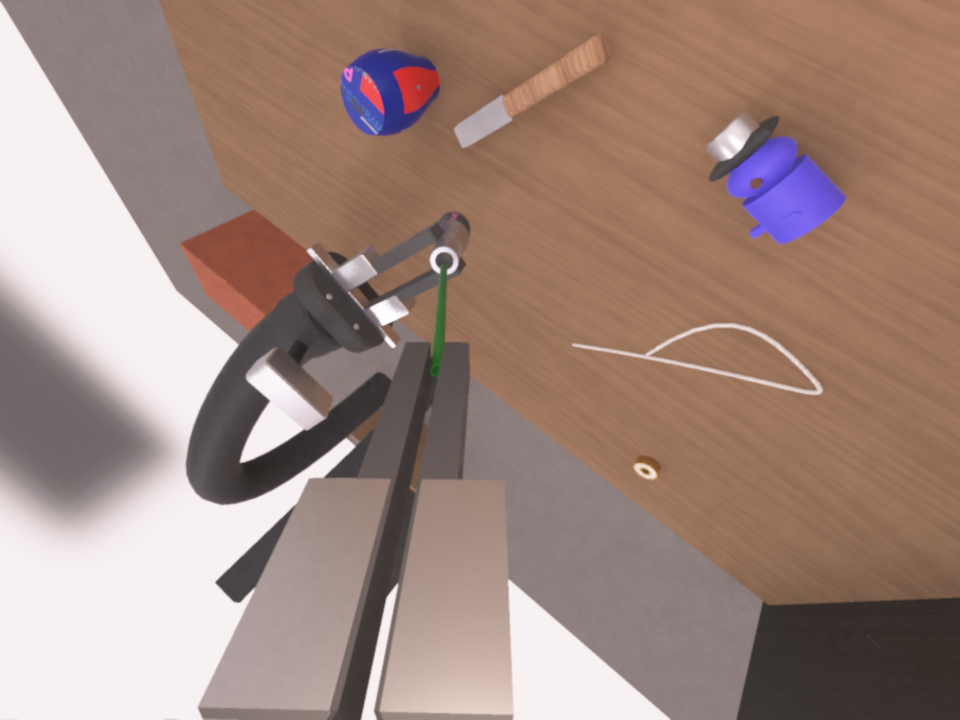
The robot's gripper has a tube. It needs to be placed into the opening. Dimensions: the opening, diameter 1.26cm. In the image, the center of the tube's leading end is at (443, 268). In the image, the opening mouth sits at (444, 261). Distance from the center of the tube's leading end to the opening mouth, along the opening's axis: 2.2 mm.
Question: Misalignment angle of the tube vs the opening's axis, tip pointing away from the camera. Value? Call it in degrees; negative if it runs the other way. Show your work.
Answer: Tip at (443, 268)
50 mm back along its center line: (442, 291)
If it were straight, that would be at (435, 297)
The difference has a component of 7.7 px toward the camera
At about 1.63 px/mm, that's 7.7 / 1.63 = 4.7 mm
Its tail end leans asin(4.7 / 50) = 5° that way, so its tip points away from the camera
So: 5
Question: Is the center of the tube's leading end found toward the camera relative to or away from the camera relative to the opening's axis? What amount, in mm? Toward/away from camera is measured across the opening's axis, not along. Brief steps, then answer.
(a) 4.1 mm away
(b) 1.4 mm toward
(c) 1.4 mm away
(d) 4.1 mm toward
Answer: Tip at (443, 268), opening at (444, 261)
Gap along the axis ≈ 2.2 mm
Pushed straight in, it lands at (444, 267)
Its miss has a component of 5.8 px away from the camera
Scale that way ≈ 1.42 px/mm
Offset = 5.8 / 1.42 = 4.1 mm
So: a
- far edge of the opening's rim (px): (441, 269)
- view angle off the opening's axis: 19°
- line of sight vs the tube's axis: 15°
